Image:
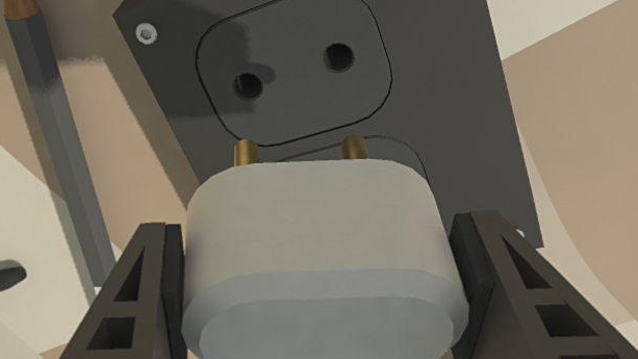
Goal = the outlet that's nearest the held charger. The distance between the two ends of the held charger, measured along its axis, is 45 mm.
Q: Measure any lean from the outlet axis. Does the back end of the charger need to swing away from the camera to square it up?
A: No

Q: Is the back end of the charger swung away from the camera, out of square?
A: Yes

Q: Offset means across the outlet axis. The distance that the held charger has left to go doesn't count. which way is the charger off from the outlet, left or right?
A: right

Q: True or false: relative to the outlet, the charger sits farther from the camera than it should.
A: True

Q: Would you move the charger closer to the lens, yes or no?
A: Yes

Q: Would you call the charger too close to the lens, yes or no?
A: No

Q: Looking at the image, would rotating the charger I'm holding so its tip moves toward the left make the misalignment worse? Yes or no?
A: Yes

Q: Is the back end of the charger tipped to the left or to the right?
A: right

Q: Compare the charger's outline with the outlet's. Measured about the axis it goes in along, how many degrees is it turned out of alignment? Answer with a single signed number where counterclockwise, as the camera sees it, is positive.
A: -22.0 degrees

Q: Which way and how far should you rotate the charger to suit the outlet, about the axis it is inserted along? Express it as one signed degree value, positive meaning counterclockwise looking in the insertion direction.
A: +22.0°

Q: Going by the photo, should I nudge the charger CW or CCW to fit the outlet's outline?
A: Nudge it 22.0° CCW.
